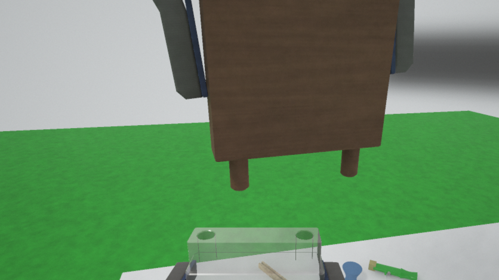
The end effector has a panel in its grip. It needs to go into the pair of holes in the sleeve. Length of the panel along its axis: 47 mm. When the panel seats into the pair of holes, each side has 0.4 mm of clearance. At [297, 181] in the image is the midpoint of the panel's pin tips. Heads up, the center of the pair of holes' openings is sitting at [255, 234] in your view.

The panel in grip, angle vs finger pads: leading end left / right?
left

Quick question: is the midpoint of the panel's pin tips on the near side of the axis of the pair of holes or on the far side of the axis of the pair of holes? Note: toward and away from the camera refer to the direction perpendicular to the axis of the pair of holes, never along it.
near side

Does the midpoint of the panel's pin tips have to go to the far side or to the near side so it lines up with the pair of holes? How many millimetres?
8.5 mm to the far side

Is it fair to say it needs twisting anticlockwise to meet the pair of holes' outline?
No

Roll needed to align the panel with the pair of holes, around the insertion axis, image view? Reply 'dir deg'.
cw 17.1

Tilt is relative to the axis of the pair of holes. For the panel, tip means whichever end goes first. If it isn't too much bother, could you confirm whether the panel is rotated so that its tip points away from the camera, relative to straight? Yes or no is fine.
Yes

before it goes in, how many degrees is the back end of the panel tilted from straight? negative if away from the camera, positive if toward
+3.9°

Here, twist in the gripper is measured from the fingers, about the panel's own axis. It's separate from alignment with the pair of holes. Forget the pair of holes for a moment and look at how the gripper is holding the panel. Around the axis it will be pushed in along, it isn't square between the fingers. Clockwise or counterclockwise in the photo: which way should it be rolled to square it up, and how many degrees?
clockwise, 3.2 degrees

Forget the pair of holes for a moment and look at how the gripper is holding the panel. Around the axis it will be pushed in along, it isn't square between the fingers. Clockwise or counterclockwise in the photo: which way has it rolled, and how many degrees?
counterclockwise, 3.2 degrees

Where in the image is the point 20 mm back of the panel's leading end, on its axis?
[298, 109]

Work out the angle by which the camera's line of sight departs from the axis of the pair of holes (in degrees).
60.7

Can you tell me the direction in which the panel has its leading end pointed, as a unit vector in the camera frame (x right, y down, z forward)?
[0.00, 0.93, 0.36]

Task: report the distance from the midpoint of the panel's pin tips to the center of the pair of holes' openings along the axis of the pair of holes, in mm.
21.6

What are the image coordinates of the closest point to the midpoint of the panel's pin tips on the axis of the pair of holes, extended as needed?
[253, 172]

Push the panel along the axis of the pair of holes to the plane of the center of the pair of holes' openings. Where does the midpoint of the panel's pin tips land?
[295, 248]
